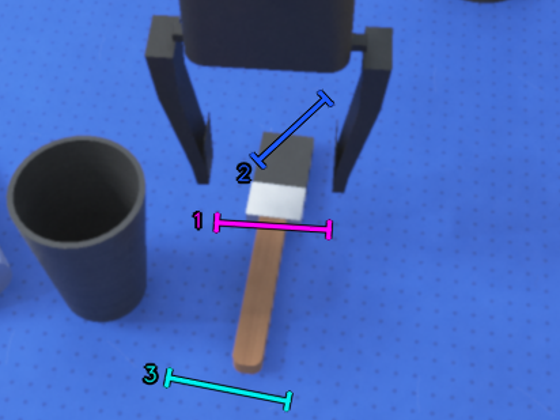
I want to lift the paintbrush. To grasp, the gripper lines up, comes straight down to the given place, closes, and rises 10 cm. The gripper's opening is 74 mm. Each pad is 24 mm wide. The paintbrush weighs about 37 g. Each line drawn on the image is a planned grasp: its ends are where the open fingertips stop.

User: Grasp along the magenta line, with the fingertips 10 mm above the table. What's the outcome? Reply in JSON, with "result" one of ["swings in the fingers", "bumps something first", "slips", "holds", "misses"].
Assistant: {"result": "holds"}
